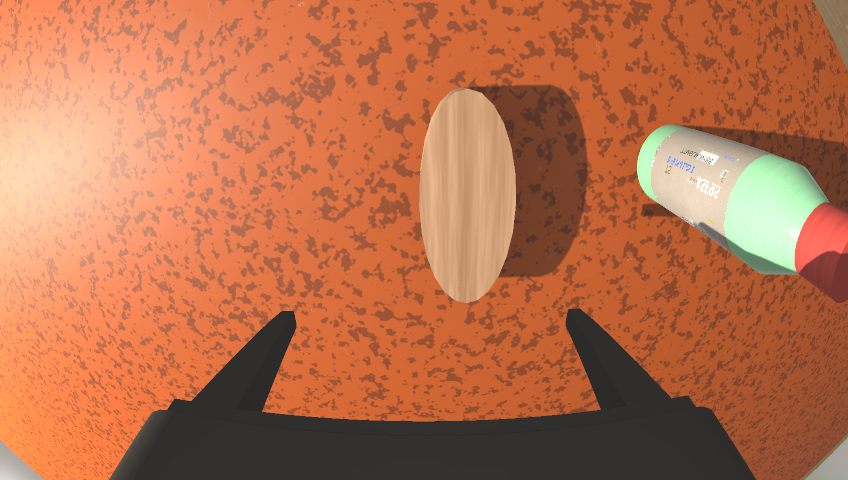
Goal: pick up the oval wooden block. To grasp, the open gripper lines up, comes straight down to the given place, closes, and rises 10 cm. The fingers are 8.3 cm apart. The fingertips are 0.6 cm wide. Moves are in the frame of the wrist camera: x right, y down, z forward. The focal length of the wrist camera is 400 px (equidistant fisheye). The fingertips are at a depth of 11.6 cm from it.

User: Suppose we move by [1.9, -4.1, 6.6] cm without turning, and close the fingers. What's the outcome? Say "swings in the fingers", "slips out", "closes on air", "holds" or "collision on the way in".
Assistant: holds
